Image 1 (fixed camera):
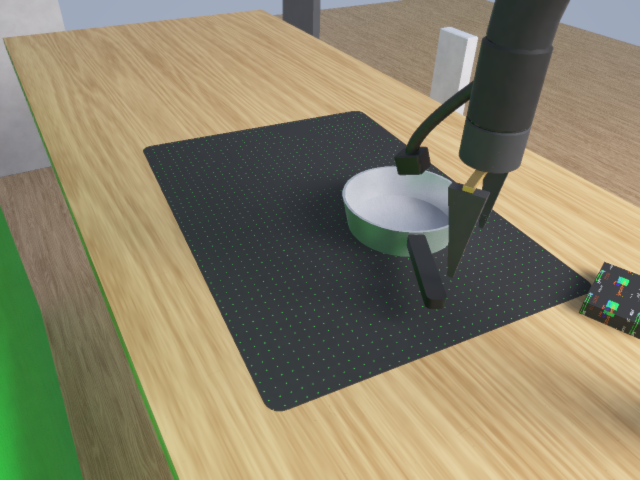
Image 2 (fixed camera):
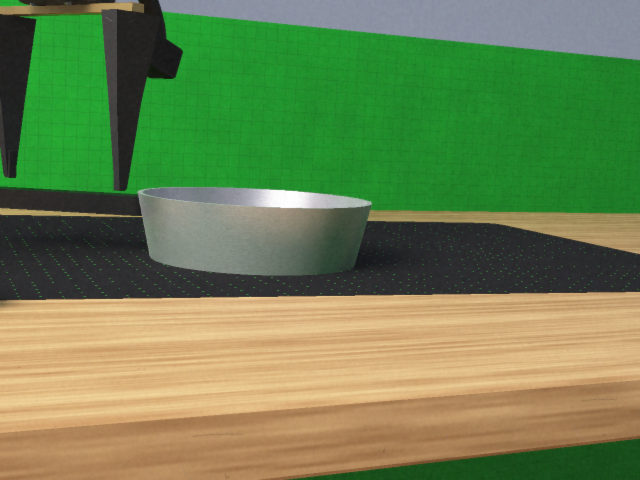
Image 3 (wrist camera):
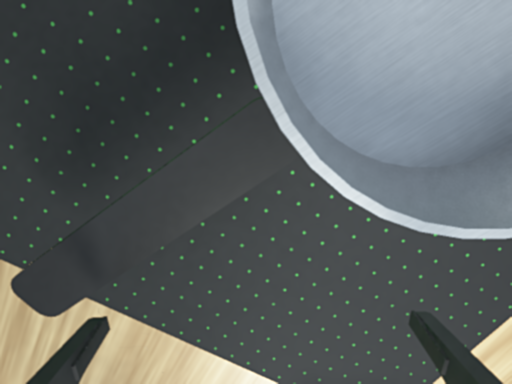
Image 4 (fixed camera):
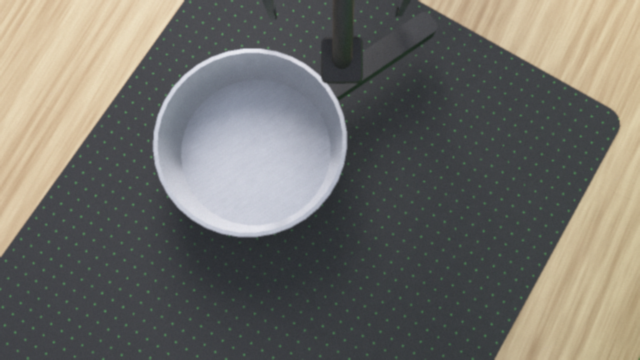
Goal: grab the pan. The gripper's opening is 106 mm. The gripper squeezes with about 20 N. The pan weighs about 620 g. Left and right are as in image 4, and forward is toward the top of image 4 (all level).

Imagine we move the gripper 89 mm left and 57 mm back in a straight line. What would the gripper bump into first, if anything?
Nothing
